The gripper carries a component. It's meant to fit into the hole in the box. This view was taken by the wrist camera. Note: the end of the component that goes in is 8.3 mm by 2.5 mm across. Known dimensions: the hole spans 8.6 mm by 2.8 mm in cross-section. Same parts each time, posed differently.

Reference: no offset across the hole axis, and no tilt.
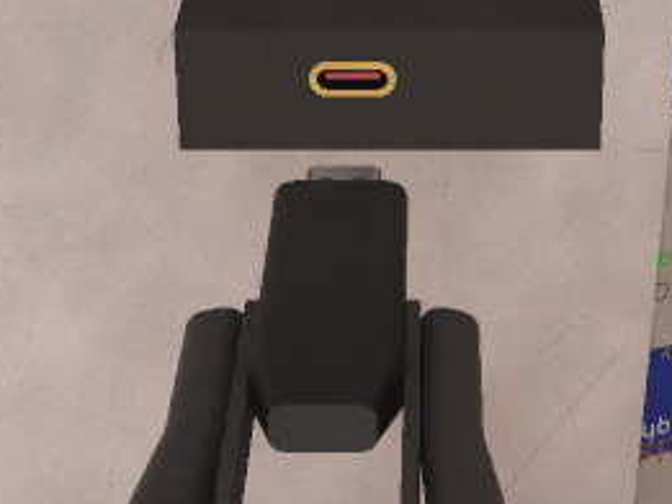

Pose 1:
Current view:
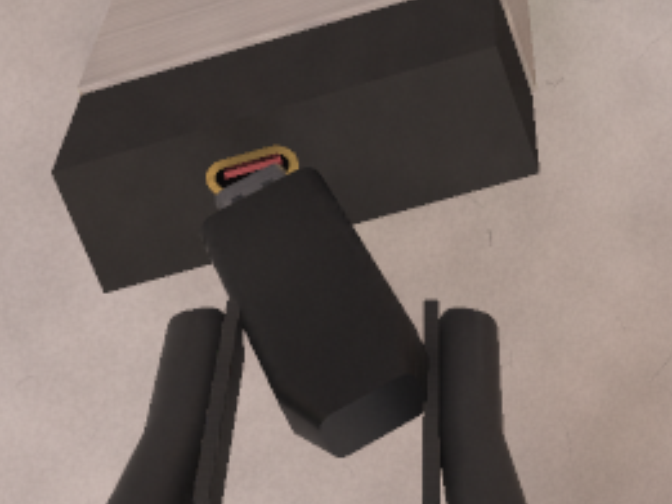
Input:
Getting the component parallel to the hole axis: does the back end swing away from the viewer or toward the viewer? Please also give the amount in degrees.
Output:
5° away
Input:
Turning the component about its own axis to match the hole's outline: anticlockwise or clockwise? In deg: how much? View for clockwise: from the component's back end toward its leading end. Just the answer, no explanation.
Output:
3° clockwise
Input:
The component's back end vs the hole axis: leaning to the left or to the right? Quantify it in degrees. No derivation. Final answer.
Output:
20° right
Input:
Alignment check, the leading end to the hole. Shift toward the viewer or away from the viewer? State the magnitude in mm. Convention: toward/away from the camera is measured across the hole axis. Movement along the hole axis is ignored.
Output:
0.0 mm
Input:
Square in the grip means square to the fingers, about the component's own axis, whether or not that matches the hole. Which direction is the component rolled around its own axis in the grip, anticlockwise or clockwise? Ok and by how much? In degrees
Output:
20° anticlockwise

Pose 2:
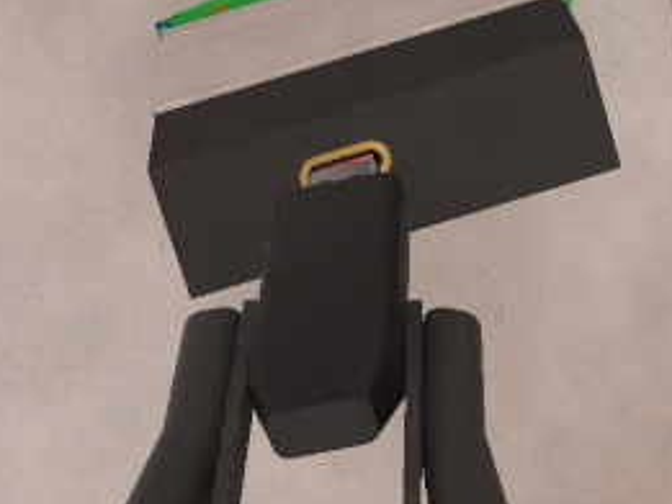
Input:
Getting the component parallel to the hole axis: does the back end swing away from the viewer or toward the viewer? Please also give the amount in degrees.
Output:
9° toward
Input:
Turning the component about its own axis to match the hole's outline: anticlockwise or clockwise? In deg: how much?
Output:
2° anticlockwise
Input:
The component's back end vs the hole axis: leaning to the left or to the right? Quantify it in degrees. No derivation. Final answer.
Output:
6° left
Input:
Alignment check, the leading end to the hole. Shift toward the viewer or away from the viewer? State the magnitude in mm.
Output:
2.0 mm away
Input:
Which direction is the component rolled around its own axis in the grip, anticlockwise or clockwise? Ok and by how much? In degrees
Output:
13° anticlockwise

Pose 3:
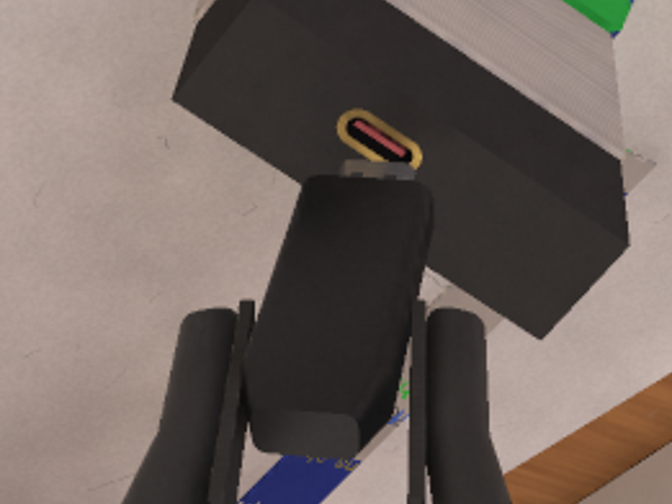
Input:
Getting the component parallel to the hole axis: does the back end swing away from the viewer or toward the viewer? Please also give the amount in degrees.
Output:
2° toward
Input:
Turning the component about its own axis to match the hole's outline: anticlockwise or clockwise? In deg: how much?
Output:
37° clockwise
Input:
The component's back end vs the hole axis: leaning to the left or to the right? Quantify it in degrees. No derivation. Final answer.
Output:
5° left
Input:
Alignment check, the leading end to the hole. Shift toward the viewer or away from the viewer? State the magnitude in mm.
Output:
1.5 mm toward
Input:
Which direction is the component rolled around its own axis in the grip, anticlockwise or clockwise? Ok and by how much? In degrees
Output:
0°

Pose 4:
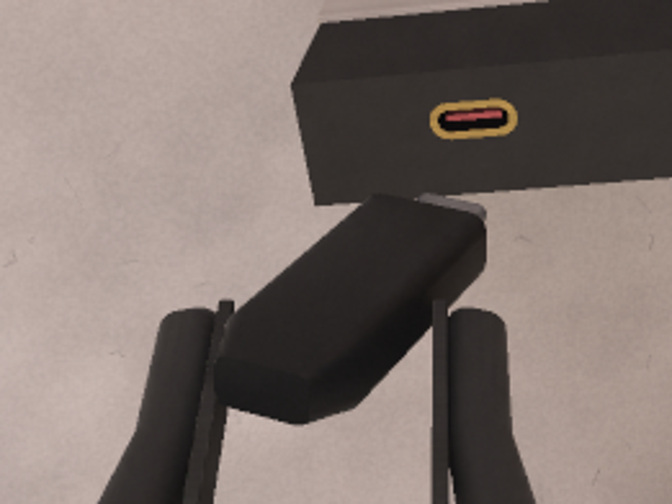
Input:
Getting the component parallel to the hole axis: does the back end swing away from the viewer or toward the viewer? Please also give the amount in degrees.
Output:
1° away
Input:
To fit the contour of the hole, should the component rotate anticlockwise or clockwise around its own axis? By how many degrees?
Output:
10° anticlockwise
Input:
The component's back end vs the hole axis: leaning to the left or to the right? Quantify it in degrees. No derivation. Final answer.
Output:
17° left
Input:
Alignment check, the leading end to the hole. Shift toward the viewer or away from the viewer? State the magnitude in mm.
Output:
1.2 mm toward
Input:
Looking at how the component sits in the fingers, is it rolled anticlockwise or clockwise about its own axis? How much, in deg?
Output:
2° clockwise

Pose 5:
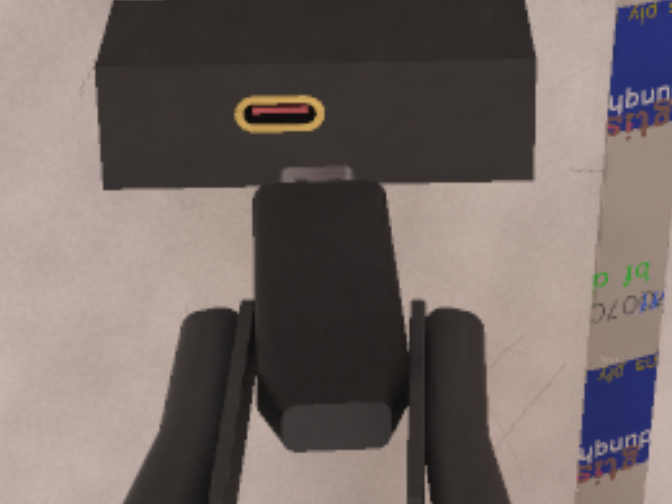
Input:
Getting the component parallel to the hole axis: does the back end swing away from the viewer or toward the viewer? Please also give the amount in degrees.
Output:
0°
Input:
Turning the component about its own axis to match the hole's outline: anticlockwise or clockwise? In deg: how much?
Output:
2° anticlockwise
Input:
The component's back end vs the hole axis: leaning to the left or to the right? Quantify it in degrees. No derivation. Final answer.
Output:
3° right
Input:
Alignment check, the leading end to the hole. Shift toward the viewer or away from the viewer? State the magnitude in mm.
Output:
1.6 mm away
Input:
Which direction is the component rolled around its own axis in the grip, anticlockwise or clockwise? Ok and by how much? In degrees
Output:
2° clockwise

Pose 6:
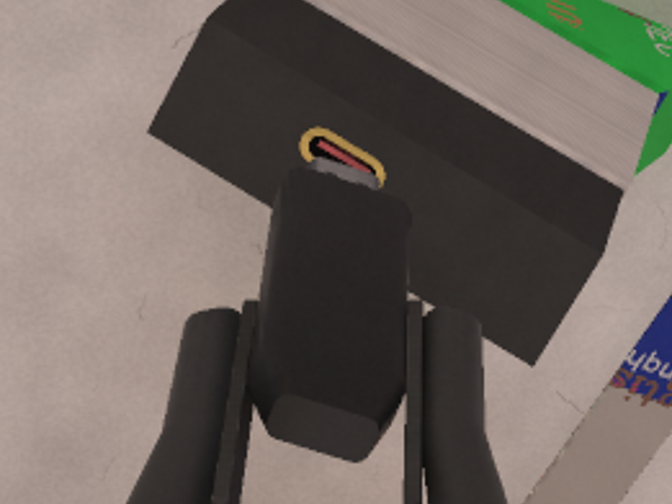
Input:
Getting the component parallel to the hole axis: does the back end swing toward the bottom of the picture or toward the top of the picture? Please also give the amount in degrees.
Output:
8° up
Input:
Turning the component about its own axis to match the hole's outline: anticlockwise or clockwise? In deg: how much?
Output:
6° clockwise
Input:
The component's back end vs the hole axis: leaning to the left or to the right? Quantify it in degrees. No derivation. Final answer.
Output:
13° right
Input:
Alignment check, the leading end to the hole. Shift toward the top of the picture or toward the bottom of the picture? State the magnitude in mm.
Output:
0.9 mm down
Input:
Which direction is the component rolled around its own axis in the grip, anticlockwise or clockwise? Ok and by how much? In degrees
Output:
21° clockwise
